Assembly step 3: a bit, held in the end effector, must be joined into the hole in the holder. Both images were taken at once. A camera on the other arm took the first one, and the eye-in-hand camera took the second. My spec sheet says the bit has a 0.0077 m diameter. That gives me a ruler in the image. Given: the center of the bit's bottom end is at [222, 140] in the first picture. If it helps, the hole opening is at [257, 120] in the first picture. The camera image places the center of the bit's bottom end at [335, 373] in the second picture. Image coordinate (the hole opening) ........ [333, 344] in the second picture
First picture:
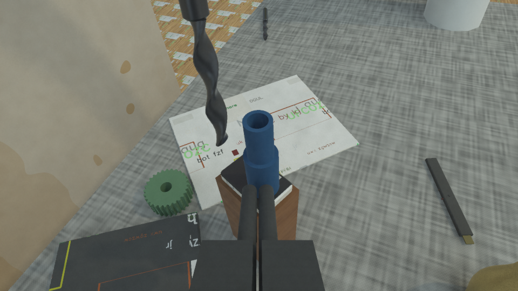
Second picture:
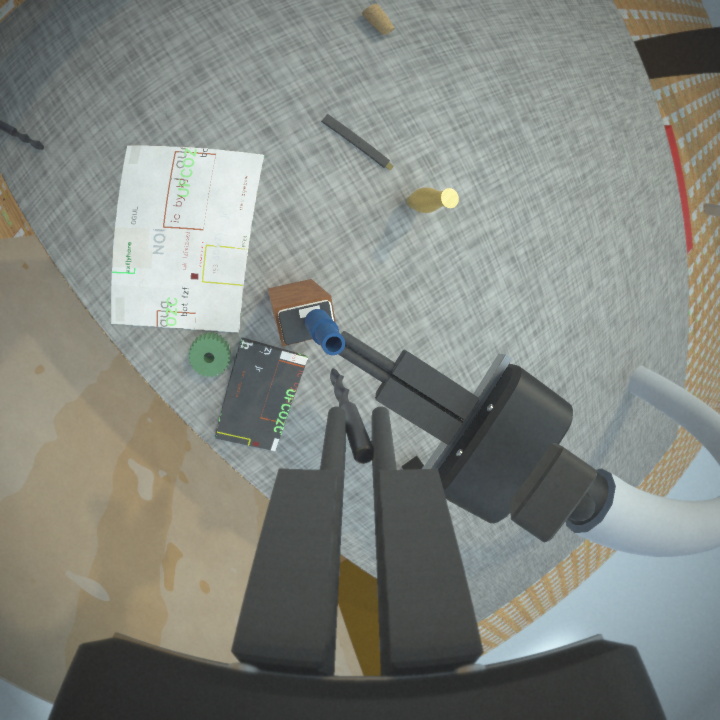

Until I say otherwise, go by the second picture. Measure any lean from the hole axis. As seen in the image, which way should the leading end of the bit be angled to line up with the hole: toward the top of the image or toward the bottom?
top
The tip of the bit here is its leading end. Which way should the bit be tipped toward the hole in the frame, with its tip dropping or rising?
rising
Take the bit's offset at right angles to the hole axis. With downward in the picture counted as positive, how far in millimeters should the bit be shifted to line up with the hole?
-17.3 mm
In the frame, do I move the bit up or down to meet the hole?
up
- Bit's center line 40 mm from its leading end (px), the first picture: [201, 40]
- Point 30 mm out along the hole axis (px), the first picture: [251, 57]
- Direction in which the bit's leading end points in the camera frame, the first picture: [0.07, 0.74, 0.67]
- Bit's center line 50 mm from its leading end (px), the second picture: [349, 412]
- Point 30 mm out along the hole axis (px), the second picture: [348, 364]
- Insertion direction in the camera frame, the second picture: [-0.29, -0.36, 0.89]
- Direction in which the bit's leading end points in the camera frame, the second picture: [-0.18, -0.30, 0.94]
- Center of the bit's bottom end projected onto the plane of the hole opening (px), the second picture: [335, 373]
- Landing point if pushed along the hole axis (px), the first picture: [222, 141]
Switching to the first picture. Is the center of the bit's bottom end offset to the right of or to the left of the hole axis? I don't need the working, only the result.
Left
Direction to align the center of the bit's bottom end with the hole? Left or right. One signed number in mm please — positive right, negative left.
+15.3
